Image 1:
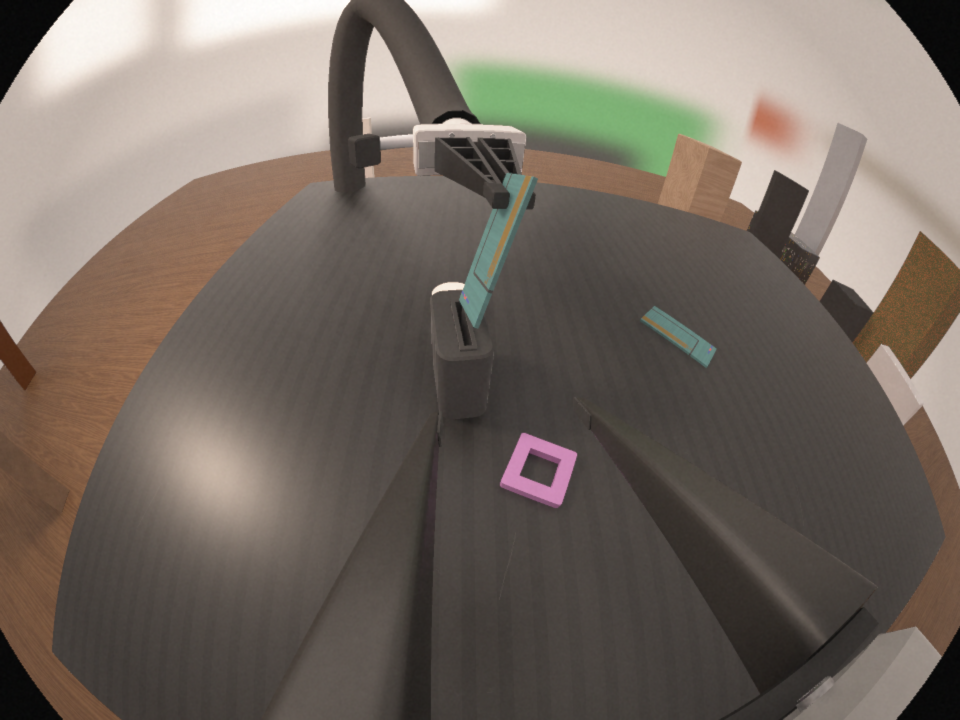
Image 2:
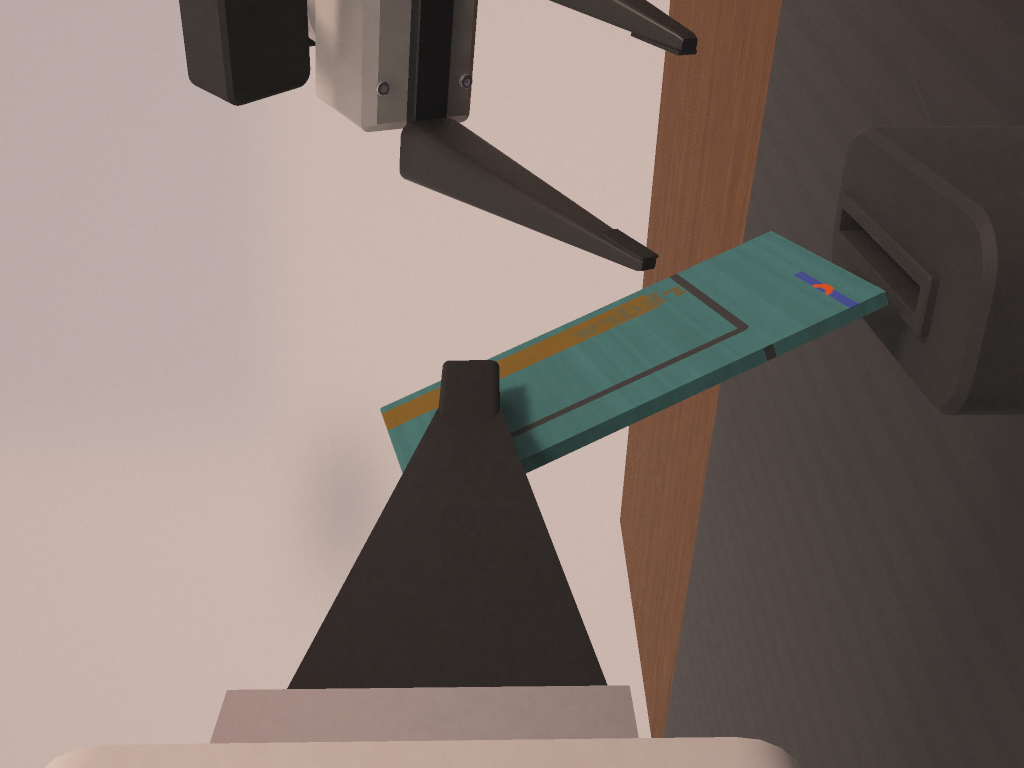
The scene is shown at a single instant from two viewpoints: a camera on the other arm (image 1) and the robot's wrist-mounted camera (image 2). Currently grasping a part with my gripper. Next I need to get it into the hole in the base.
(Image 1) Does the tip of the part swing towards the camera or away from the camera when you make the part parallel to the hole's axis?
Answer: Away

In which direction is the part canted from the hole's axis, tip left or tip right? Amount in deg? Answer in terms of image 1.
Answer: 16° left

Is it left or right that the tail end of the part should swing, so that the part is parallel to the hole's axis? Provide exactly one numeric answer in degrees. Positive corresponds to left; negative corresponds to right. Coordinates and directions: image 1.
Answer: 16

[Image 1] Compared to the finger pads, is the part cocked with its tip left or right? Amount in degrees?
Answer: 20° left

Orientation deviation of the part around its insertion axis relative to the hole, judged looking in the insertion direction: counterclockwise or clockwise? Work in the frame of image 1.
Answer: counterclockwise

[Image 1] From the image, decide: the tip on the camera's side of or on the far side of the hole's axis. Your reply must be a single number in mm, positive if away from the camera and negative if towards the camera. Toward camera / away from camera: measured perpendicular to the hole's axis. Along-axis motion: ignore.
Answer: -1.5

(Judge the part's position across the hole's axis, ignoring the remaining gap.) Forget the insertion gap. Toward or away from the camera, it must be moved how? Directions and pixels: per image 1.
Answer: Away from the camera

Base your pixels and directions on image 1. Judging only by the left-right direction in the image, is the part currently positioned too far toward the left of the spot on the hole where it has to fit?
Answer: No
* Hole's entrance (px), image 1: (463,321)
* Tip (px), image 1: (467,313)
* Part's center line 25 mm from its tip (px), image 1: (482,274)
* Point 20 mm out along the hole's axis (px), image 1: (464,295)
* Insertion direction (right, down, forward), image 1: [-0.06, 0.67, 0.74]
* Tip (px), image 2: (825,264)
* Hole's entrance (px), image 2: (874,256)
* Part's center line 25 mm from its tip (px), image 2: (703,320)
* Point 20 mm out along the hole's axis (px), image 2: (763,256)
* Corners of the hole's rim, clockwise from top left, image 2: (841,207), (919,287), (914,314), (837,230)
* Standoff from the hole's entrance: 7.9 mm
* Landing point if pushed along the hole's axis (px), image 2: (868,263)
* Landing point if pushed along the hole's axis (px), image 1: (467,323)

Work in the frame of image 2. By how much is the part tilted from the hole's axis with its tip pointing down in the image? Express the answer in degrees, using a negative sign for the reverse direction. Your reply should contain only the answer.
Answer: -23

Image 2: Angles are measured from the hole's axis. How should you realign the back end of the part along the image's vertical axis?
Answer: Tilt it up
